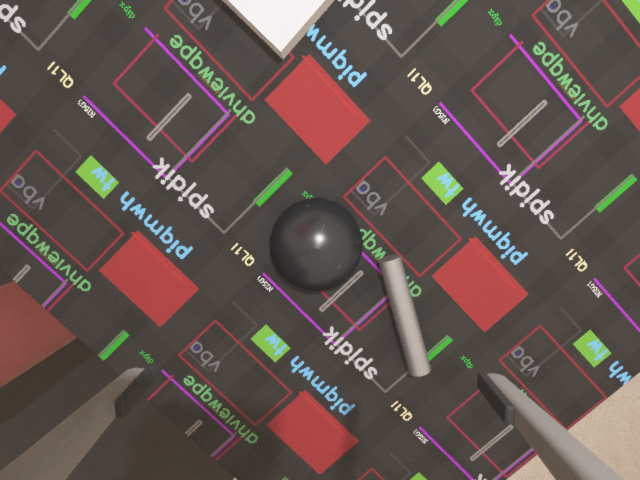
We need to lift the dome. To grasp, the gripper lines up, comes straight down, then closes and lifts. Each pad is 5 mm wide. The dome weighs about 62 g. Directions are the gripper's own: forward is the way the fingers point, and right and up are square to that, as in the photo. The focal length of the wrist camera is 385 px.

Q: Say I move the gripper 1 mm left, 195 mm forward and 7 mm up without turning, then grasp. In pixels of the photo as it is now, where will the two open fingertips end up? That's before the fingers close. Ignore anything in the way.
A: (257, 241) and (375, 243)

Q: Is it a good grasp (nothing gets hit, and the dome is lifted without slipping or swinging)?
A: Yes

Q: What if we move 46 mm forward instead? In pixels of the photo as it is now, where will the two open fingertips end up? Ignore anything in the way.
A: (202, 317) and (431, 321)

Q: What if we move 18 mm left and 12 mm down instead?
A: (95, 412) and (413, 417)

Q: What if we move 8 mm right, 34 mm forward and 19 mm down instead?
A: (216, 375) and (459, 379)

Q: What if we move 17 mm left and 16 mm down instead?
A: (99, 422) and (415, 427)

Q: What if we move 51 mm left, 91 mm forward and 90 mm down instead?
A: (139, 440) and (306, 443)

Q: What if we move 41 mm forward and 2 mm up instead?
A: (198, 317) and (434, 321)
